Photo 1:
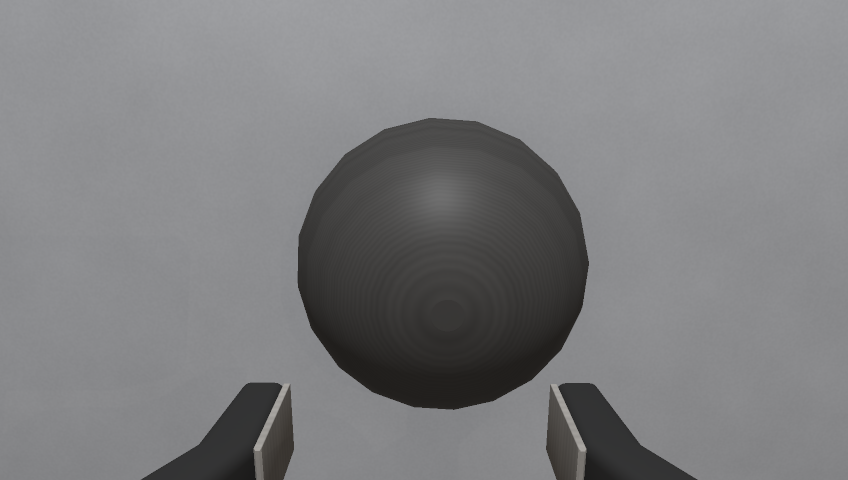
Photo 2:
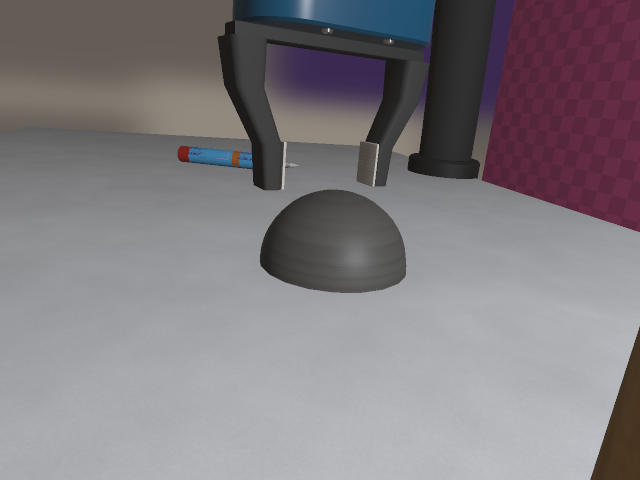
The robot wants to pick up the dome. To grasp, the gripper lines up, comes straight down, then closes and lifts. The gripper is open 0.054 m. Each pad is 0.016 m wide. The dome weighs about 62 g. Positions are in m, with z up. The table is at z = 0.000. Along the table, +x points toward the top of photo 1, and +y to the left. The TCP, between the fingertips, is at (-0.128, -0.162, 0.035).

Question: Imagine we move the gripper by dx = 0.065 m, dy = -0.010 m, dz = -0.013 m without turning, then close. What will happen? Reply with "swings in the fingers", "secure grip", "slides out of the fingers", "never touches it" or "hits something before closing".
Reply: never touches it

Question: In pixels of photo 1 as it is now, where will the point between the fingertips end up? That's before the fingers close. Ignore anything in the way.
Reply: (466, 97)

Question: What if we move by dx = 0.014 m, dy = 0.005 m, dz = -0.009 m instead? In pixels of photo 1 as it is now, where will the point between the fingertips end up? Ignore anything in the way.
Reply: (396, 338)

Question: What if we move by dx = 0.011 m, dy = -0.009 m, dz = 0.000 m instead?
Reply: (461, 370)

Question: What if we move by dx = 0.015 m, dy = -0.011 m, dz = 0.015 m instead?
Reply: (478, 385)
